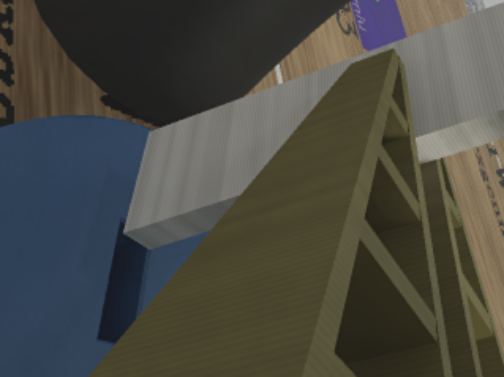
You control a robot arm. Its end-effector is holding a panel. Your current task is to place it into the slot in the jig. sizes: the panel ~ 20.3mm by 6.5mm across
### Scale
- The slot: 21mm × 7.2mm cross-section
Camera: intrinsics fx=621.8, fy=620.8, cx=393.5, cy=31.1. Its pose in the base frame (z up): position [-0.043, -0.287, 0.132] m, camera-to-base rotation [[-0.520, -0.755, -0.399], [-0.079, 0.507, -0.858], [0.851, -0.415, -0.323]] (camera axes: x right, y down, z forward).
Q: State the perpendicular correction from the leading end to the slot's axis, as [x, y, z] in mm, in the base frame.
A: [-12.4, 6.1, 0.0]

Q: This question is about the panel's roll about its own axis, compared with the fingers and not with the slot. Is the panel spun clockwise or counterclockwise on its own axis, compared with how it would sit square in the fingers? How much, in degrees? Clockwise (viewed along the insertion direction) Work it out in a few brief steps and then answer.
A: Across its leading end, its midline runs from (135, 241) to (159, 141)
Square in the fingers, that would run from (128, 235) to (166, 147)
So it's rolled about 11° counterclockwise
=> 11° counterclockwise

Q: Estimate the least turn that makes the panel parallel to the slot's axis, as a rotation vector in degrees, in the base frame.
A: [-3, 7, 0]

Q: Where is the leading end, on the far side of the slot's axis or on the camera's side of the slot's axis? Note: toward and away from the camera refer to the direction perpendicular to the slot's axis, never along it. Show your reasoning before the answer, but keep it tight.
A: Leading end at (148, 188), slot at (127, 280)
Gap along the axis ≈ 13.4 mm
Pushed straight in, it lands at (95, 212)
Its miss has a component of 7.8 px towards the camera
Scale that way ≈ 4.61 px/mm
Offset = 7.8 / 4.61 = 1.7 mm
=> Camera's side

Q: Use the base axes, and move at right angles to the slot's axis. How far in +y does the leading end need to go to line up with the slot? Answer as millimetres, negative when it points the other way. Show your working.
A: Move down in the image ≈ 13.7 mm, along [-0.84, 0.55, 0.00]
Move away from the camera ≈ 1.7 mm, along [-0.55, -0.84, 0.00]
y: 13.7 × 0.55 + 1.7 × -0.84 = 6.1 mm
=> 6.1

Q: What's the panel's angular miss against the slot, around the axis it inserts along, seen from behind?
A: 5 degrees clockwise

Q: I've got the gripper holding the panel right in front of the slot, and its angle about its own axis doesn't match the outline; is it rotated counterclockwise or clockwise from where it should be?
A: It's rotated 5° clockwise from where it should be.

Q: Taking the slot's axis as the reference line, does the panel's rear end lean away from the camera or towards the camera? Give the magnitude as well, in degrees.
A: 6° away

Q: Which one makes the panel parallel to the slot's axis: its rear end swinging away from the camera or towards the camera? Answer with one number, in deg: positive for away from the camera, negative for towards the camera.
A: -6

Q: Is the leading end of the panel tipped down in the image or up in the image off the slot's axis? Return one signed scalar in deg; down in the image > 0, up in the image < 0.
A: -5

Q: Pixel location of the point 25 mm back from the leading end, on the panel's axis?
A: (271, 146)

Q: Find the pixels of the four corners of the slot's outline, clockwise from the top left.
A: (122, 220), (151, 232), (133, 346), (99, 338)

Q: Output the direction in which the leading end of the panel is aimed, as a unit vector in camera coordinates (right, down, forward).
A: [-0.91, 0.34, 0.23]

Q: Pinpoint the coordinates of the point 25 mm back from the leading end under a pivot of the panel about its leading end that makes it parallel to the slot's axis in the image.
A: (259, 137)

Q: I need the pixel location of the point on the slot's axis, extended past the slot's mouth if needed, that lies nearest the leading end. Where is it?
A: (181, 259)

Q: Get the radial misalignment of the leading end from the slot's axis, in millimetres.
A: 13.8
